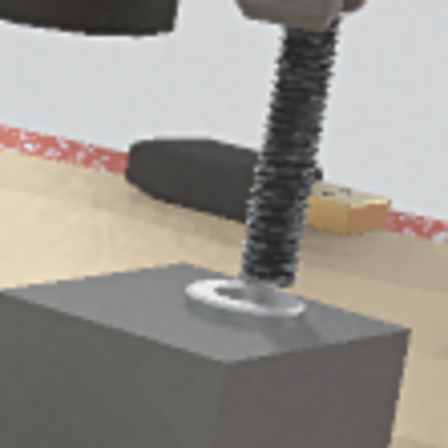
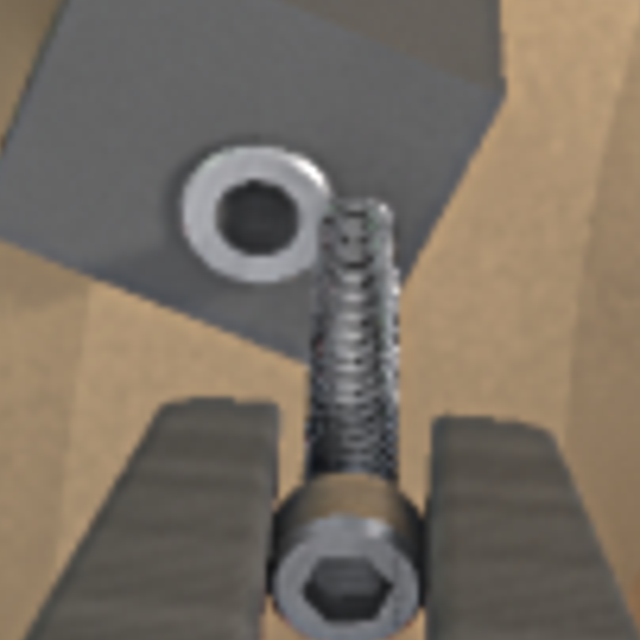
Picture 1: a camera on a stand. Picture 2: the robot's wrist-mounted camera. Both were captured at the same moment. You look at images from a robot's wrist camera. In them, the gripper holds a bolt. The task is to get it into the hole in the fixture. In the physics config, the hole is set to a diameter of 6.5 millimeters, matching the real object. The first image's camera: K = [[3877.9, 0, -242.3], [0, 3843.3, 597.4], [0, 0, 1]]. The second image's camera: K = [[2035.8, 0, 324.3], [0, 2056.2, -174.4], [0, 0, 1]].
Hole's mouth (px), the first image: x=246, y=294
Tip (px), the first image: x=266, y=280
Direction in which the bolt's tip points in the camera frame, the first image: [-0.13, 0.95, 0.29]
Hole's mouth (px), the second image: x=257, y=218
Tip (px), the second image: x=357, y=229
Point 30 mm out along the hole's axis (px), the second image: x=217, y=495
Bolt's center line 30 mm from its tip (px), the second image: x=349, y=511
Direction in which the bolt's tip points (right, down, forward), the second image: [0.03, -0.37, 0.93]
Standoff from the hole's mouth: 0.2 mm
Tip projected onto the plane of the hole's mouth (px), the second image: x=357, y=228
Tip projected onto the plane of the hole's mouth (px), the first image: x=265, y=282
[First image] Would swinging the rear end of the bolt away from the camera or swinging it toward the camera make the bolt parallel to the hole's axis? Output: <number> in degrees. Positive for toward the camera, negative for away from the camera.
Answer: +1
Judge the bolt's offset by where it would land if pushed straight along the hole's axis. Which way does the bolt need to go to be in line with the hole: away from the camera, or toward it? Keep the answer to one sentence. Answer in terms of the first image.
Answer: It needs to go toward the camera.
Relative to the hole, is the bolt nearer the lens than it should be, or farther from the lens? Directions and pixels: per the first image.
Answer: Farther
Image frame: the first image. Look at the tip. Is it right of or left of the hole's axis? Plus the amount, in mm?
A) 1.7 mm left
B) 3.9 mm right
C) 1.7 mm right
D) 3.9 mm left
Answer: C
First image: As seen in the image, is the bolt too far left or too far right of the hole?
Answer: Too far right
